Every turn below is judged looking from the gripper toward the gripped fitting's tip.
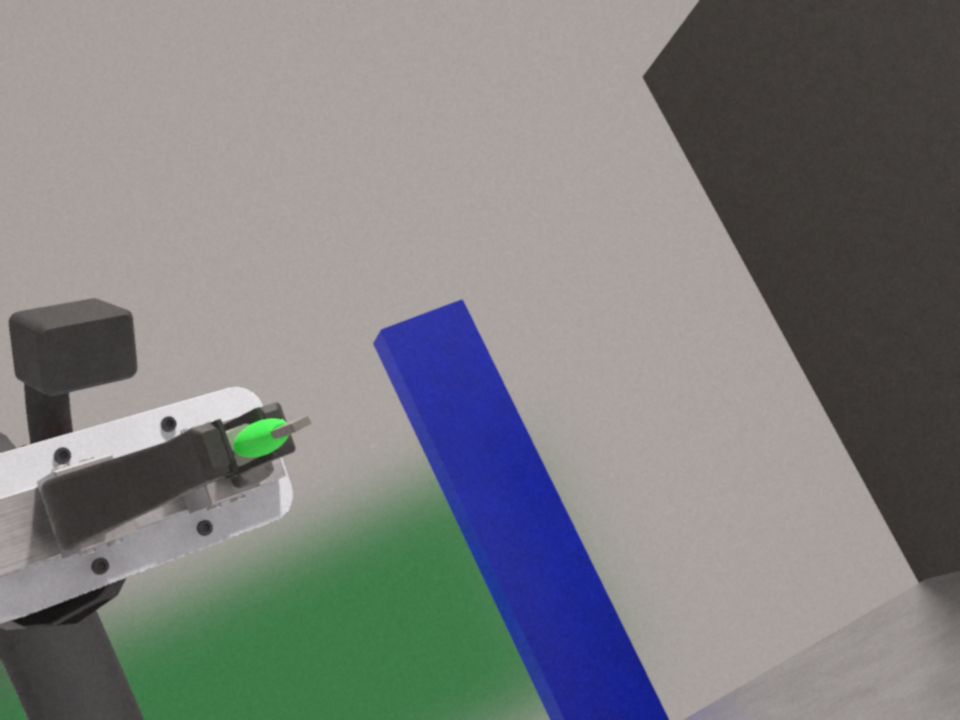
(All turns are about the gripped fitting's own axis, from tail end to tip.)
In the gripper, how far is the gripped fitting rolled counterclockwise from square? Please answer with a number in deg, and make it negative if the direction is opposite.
-8
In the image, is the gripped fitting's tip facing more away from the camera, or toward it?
Toward
